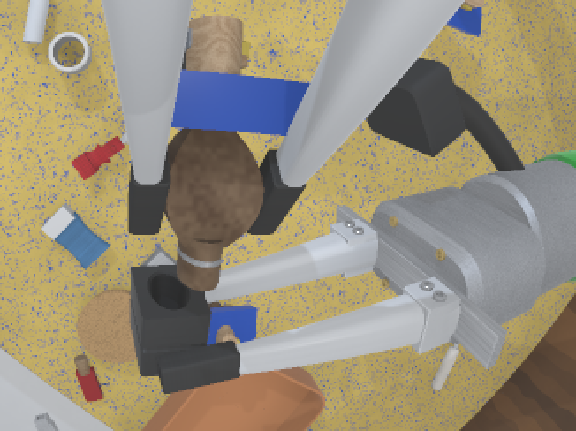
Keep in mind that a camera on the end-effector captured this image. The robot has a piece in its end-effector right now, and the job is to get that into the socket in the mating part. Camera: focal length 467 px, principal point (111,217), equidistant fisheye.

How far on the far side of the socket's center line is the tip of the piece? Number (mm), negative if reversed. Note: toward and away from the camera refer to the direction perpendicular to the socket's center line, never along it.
-21.3
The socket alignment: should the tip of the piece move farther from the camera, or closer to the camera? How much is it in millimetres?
21.3 mm farther
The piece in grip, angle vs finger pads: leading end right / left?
left
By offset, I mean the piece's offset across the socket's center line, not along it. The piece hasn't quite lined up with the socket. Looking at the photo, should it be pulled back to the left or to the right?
It should be pulled back to the left.
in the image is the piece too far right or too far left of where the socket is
too far right
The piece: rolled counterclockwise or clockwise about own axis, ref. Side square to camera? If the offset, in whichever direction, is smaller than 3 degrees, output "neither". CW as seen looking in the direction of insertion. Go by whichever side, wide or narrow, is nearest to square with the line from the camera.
counterclockwise
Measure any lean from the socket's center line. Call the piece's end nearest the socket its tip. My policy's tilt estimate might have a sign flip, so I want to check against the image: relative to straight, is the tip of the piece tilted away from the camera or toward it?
The tip is tilted toward the camera.
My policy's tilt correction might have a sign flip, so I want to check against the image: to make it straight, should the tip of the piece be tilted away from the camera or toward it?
The tip should be tilted away from the camera.
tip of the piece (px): (196,277)
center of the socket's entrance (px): (168,289)
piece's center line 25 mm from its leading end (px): (204,193)
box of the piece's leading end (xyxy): [177, 264, 217, 291]
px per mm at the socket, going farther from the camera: 1.5
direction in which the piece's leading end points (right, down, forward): [-0.04, 0.97, 0.23]
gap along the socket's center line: 17.8 mm
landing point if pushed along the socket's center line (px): (192,325)
